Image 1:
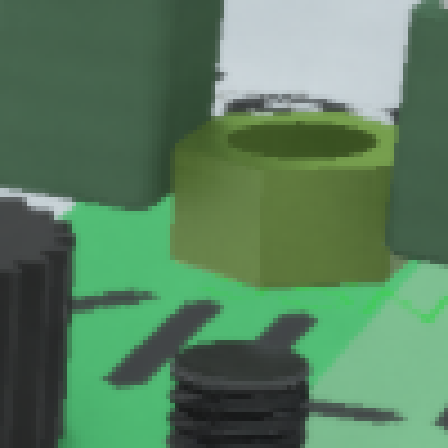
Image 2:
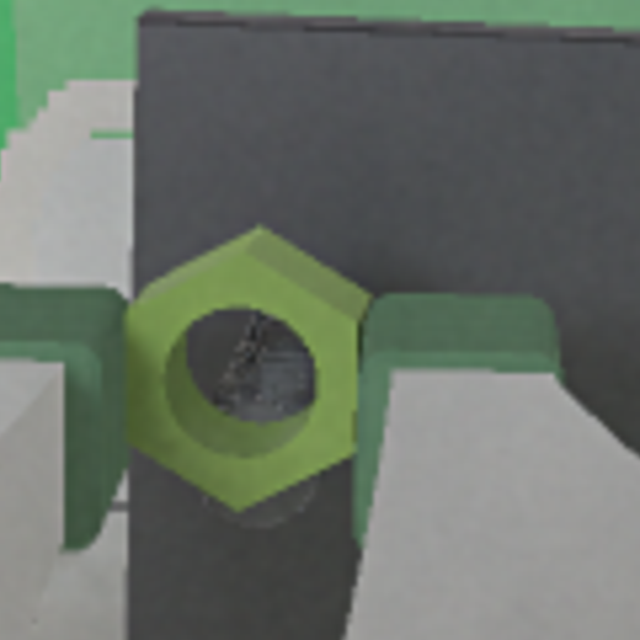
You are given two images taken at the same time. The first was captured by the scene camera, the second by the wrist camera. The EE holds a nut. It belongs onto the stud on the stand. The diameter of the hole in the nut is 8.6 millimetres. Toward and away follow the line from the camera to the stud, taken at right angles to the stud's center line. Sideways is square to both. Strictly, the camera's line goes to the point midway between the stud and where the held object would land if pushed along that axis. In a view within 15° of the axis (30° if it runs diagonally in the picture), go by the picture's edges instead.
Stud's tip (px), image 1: [241, 360]
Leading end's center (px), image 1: [299, 256]
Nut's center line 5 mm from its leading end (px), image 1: [301, 171]
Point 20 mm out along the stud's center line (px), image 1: [265, 6]
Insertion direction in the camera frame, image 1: [-0.08, 0.98, 0.16]
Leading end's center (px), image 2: [259, 350]
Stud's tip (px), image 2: [255, 465]
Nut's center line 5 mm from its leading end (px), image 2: [245, 373]
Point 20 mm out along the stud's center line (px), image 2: [212, 576]
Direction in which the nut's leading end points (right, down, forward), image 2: [0.05, -0.17, 0.98]
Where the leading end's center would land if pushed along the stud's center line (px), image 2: [266, 334]
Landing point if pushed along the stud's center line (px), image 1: [294, 322]
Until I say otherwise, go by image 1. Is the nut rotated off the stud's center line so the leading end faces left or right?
Right
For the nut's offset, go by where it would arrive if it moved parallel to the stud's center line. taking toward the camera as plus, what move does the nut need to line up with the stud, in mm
+8 mm
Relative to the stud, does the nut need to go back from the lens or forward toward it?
Forward toward the lens, 8 mm.
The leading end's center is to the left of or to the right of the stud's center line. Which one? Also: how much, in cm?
Right, 0.3 cm
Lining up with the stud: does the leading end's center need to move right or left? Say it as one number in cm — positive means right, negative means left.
-0.3
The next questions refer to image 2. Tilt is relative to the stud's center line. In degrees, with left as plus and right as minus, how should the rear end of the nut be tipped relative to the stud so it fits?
-1.9°
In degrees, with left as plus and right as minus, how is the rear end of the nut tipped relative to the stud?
+1.9°
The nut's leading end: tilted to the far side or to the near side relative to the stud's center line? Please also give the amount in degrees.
Near side, 1.2°
